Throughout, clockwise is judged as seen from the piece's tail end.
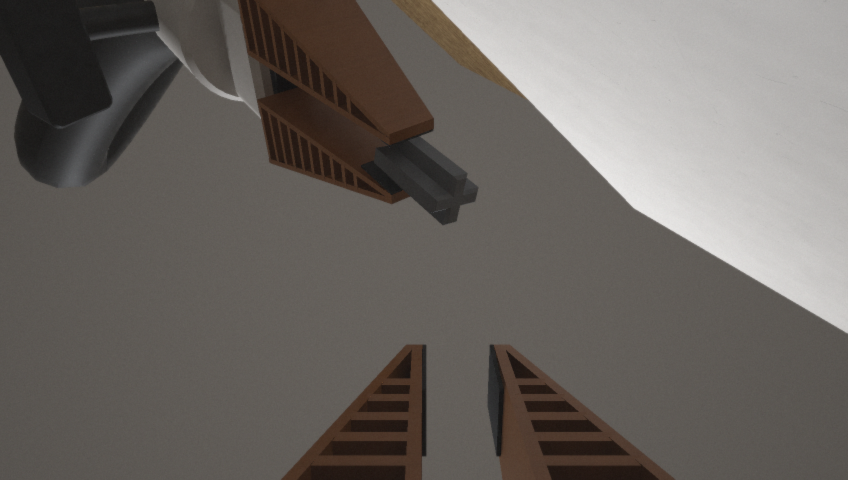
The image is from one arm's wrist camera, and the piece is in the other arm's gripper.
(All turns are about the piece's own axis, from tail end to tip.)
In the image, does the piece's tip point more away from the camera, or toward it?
toward

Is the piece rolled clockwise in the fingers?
no
